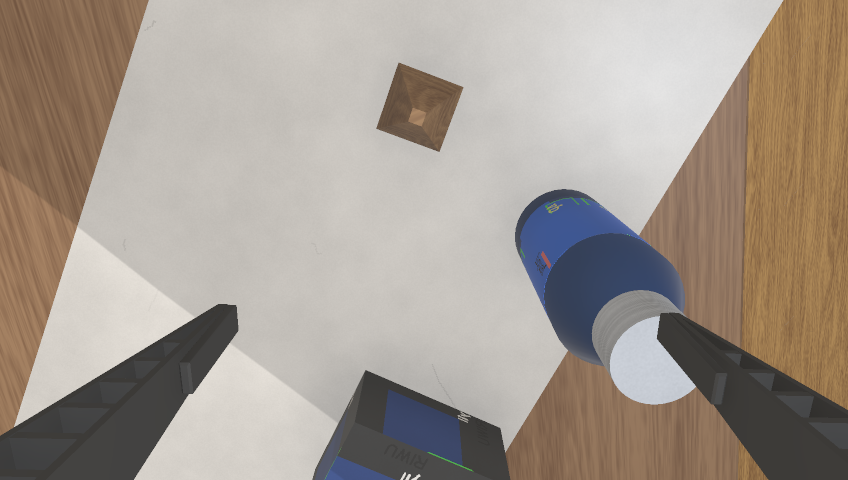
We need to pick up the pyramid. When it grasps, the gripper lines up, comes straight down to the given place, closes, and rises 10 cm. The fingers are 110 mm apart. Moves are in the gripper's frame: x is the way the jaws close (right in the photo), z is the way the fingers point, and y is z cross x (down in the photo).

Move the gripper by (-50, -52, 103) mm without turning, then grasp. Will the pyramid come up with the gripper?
Yes

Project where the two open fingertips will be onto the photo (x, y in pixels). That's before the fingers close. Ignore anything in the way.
(186, 91) and (456, 96)
